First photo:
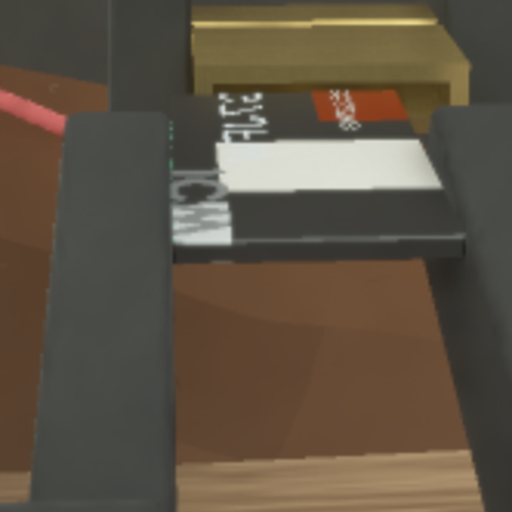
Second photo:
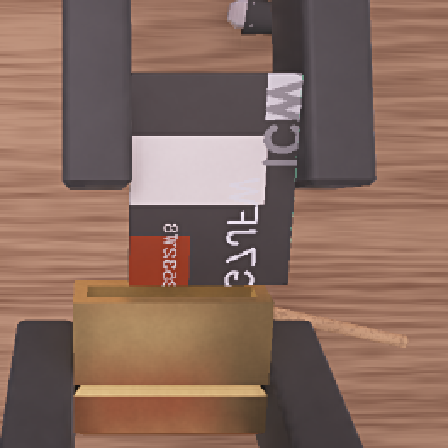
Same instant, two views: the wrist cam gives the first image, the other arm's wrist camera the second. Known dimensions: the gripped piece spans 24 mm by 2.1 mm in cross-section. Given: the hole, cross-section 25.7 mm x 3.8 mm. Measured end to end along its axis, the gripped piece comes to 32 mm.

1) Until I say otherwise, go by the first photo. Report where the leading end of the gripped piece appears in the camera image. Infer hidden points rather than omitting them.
(282, 101)
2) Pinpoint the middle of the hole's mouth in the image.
(331, 99)
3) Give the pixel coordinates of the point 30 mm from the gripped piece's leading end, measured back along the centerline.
(316, 239)
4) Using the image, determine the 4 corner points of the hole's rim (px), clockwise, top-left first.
(213, 83), (450, 81), (449, 115), (213, 117)
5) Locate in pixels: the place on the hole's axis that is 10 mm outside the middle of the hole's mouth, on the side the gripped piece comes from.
(344, 135)
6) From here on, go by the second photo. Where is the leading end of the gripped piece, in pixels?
(207, 283)
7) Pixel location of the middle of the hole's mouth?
(170, 291)
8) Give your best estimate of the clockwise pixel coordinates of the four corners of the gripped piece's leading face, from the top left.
(128, 280), (283, 280), (287, 285), (128, 286)
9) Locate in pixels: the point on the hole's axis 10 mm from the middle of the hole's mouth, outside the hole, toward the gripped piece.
(172, 229)
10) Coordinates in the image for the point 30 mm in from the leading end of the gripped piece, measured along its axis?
(215, 87)
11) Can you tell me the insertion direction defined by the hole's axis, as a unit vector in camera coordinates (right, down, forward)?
[0.00, 0.97, 0.25]
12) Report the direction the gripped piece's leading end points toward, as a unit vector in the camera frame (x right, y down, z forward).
[0.00, 0.97, 0.24]
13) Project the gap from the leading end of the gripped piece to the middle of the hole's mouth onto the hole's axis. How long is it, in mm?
1.5 mm
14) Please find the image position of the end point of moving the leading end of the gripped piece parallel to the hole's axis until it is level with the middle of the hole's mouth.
(206, 292)
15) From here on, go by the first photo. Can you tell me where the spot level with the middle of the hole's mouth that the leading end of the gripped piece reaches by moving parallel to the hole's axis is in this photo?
(281, 96)
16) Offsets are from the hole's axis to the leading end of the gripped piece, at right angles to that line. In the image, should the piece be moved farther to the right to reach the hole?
Yes
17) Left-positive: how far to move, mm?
-5.1 mm
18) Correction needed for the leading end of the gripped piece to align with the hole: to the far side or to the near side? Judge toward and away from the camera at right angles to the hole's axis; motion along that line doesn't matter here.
far side
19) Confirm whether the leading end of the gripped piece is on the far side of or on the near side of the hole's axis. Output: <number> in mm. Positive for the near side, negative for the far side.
2.0
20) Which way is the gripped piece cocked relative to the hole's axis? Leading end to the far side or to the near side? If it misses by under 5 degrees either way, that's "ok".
ok
